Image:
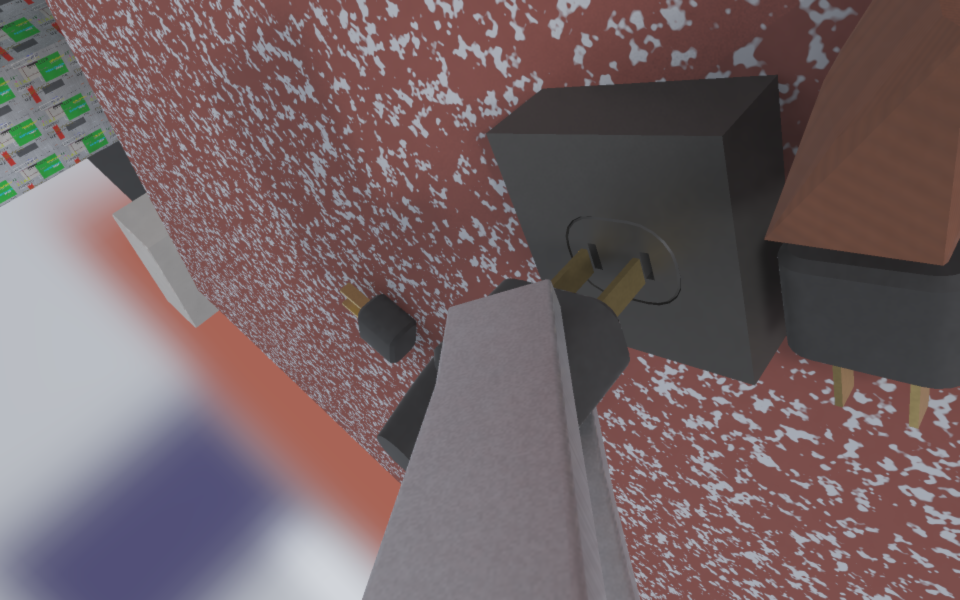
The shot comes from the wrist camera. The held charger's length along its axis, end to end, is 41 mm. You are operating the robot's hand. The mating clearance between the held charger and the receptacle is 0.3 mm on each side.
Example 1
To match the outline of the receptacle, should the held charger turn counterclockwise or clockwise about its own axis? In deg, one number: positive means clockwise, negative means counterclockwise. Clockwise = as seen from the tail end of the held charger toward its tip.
0

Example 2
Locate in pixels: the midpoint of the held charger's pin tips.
[613, 264]

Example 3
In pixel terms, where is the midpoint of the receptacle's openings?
[620, 261]

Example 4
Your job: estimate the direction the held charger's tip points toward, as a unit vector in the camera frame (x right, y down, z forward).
[0.64, -0.63, 0.44]

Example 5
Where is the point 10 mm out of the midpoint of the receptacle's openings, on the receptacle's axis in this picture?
[593, 291]

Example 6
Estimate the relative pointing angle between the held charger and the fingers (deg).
42°

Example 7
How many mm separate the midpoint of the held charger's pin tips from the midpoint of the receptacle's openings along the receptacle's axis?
1.3 mm

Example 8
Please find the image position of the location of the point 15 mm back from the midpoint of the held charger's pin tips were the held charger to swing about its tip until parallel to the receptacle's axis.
[572, 310]

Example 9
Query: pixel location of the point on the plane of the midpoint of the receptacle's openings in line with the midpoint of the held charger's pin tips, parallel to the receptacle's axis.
[617, 260]

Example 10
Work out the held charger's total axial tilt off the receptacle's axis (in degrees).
0°
